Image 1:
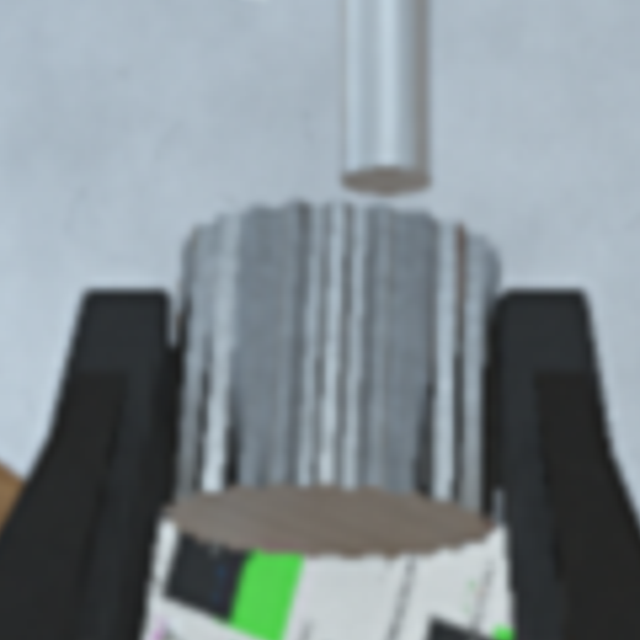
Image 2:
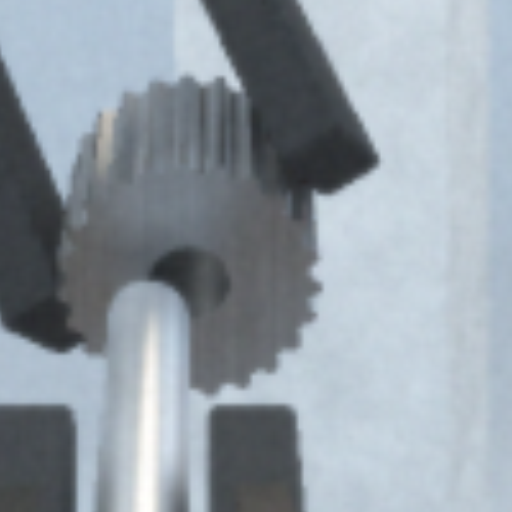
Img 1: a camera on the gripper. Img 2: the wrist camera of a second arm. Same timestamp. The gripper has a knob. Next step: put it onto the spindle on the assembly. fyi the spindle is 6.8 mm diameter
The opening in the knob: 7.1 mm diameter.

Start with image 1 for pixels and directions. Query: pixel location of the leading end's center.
[341, 255]

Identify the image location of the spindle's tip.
[386, 181]

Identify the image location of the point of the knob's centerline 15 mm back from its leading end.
[331, 465]

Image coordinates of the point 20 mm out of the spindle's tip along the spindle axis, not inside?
[386, 461]

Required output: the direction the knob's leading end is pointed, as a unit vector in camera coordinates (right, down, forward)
[0.04, -0.87, 0.50]

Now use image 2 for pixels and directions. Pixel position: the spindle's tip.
[148, 317]

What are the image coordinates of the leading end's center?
[189, 283]

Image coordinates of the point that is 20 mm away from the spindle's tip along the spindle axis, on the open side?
[152, 217]

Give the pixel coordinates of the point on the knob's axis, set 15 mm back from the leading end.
[191, 204]

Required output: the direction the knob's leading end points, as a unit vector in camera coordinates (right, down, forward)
[-0.01, 0.33, -0.95]

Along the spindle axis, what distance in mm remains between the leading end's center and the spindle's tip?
5 mm

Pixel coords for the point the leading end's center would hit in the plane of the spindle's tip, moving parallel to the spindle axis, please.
[189, 310]

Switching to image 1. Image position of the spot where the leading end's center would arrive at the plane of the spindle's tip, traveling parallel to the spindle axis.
[342, 187]

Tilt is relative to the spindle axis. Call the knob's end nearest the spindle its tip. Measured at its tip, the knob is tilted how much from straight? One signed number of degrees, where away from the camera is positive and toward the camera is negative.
+2°

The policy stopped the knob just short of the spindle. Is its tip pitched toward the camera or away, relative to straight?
Its tip is pitched away from the camera.

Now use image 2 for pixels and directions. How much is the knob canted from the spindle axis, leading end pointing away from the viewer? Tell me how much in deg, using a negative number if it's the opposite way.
+3
